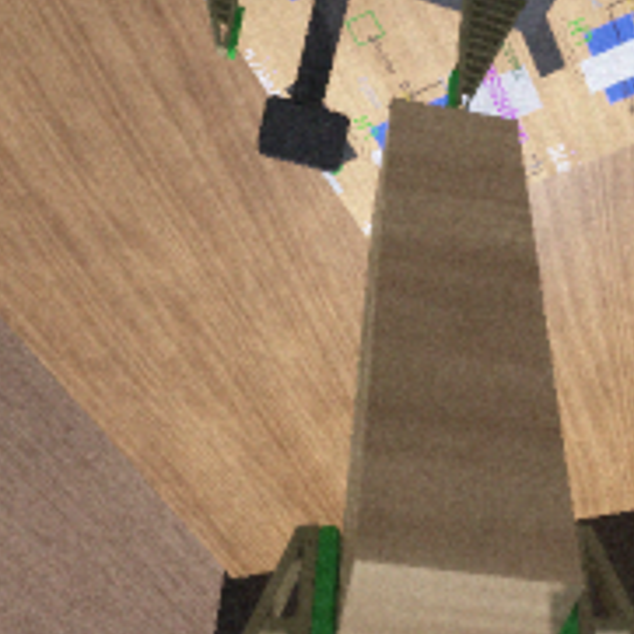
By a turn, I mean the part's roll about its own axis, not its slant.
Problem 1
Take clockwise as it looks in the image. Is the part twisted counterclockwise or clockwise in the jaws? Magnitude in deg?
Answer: Clockwise, 11°
